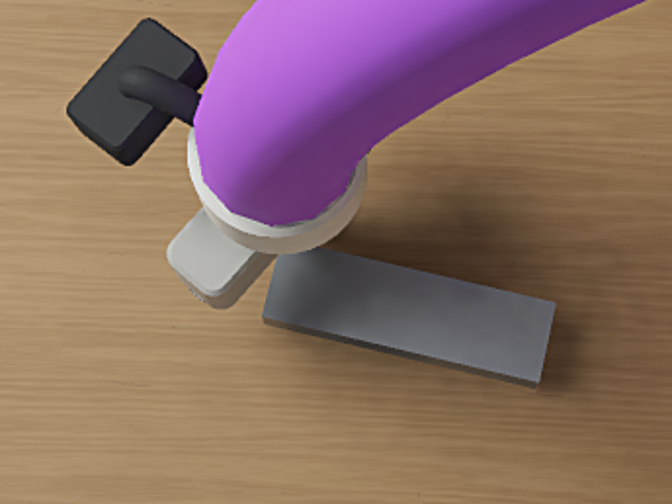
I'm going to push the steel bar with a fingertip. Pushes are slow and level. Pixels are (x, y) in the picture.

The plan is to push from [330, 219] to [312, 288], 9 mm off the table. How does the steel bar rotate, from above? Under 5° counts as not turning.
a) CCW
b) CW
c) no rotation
a
